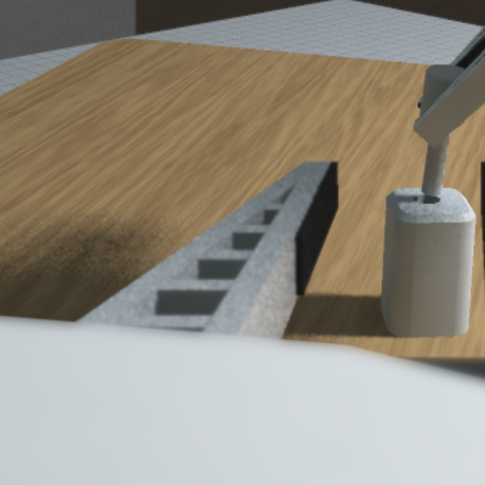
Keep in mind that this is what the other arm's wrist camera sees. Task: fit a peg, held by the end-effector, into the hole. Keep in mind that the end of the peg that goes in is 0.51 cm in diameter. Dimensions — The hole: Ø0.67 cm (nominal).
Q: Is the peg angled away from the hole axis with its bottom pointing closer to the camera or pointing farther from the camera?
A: Farther

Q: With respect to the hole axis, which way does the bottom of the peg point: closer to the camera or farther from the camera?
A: Farther

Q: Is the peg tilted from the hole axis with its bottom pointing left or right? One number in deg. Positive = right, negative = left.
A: -4

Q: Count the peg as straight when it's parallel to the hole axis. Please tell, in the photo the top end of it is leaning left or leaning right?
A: right

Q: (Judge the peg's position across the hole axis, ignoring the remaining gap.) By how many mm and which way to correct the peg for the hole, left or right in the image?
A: 1.0 mm left

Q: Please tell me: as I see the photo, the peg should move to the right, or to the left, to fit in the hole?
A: To the left

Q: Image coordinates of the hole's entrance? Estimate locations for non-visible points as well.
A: (427, 199)

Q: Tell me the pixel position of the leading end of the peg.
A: (431, 191)

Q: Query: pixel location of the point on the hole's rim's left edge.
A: (413, 198)

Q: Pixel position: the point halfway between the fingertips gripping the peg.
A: (425, 123)

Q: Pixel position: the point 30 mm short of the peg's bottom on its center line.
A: (447, 79)

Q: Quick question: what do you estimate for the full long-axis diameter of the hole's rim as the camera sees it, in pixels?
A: 27 px

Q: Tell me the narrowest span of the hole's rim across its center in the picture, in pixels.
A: 9 px

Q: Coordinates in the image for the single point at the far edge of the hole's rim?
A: (427, 194)

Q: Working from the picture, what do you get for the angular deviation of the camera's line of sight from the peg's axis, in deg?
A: 65 degrees

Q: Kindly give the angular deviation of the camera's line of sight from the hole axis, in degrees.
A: 70 degrees

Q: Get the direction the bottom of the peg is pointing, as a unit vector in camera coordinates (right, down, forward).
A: [-0.14, 0.94, 0.30]

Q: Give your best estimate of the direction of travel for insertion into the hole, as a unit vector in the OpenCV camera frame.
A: [-0.06, 0.97, 0.22]

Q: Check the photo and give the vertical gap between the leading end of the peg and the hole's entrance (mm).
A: 2.0 mm

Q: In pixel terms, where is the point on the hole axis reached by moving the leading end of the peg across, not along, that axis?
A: (427, 191)

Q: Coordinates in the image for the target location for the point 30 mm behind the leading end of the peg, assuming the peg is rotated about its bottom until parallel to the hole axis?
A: (438, 75)

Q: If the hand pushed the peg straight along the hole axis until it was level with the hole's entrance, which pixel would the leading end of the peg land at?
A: (430, 199)
